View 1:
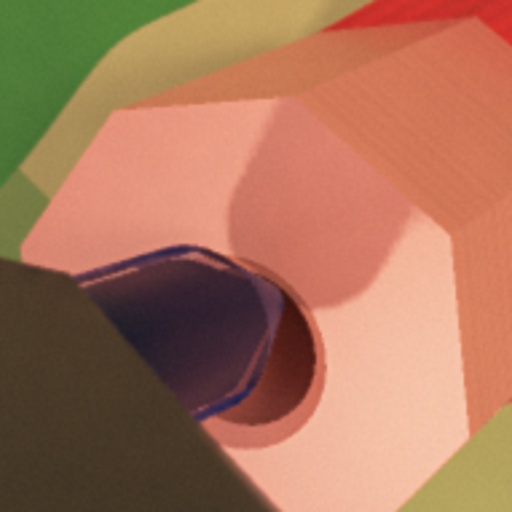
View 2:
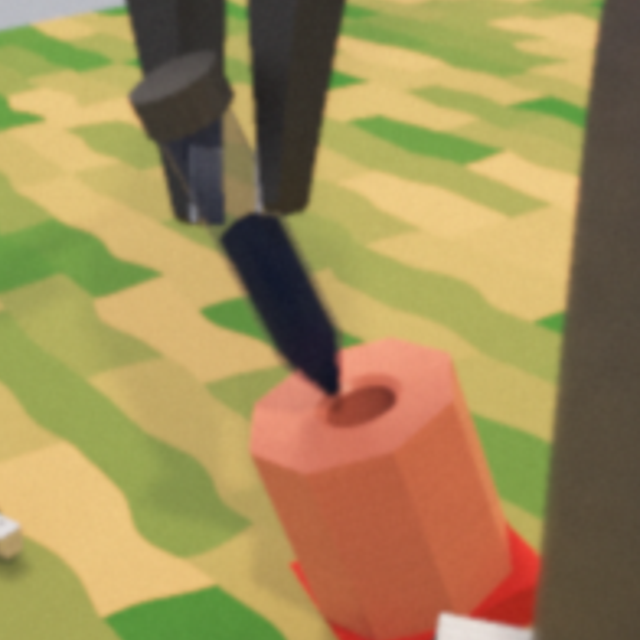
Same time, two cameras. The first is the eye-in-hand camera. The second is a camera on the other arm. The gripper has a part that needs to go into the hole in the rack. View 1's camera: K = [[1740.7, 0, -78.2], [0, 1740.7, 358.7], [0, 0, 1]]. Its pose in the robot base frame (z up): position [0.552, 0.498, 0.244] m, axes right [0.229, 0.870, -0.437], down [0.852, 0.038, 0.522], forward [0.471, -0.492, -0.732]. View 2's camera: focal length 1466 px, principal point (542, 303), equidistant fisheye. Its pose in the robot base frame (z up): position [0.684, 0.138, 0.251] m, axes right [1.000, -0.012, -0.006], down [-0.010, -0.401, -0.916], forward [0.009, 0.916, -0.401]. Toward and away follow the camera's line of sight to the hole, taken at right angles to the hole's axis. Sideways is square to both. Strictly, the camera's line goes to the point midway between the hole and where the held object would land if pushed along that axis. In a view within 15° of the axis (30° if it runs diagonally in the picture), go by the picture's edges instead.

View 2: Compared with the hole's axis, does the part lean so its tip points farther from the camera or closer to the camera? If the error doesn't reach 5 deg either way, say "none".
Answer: none
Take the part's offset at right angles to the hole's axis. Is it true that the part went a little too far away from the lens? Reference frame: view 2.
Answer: Yes
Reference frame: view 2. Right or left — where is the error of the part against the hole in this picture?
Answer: Left
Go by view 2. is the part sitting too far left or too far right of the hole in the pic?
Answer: too far left
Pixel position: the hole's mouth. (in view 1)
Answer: (230, 353)
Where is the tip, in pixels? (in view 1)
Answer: (265, 302)
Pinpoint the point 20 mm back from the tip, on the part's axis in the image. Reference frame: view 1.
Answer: (163, 341)
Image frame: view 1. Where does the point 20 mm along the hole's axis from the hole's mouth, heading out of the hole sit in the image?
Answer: (137, 415)
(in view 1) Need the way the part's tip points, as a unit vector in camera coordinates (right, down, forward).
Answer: [0.62, -0.21, 0.75]
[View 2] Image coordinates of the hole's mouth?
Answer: (358, 400)
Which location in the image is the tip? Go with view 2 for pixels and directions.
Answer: (335, 393)
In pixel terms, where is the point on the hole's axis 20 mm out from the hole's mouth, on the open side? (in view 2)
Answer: (331, 328)
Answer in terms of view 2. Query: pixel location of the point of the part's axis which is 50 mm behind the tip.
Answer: (244, 219)
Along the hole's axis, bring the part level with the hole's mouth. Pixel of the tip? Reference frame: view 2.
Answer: (335, 394)
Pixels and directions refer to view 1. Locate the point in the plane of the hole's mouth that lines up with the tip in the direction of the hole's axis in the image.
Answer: (266, 301)
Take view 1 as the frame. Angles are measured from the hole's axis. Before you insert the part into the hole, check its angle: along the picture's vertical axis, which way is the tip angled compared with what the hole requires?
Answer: Down
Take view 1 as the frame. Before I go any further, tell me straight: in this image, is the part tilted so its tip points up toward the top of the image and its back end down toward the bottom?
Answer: No
